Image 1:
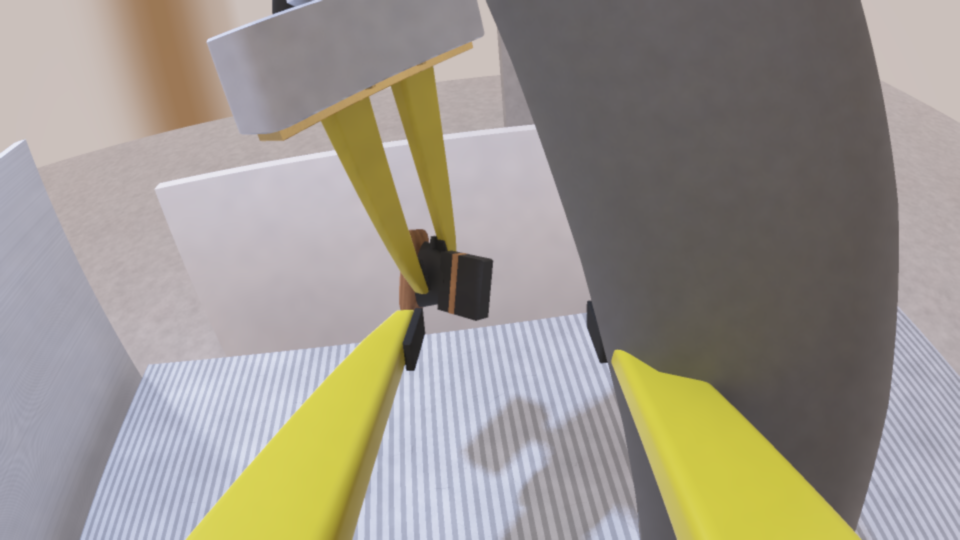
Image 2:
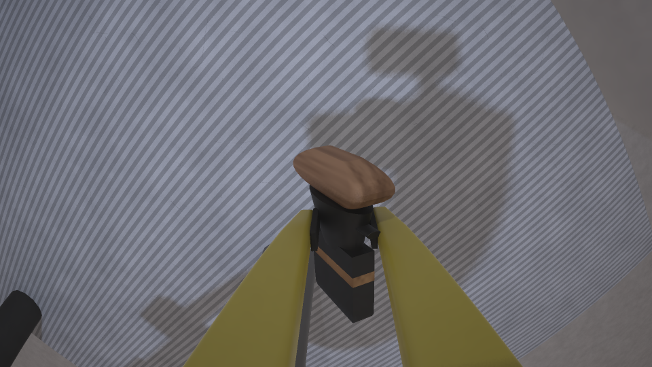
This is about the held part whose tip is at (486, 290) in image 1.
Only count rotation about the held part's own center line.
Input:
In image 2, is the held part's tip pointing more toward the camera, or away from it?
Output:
Away
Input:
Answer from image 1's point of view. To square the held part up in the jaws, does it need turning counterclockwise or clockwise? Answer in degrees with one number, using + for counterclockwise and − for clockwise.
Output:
+28
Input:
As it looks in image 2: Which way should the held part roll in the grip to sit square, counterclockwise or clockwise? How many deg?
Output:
Clockwise, 28°
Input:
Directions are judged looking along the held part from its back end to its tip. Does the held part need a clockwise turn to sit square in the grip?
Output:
Yes
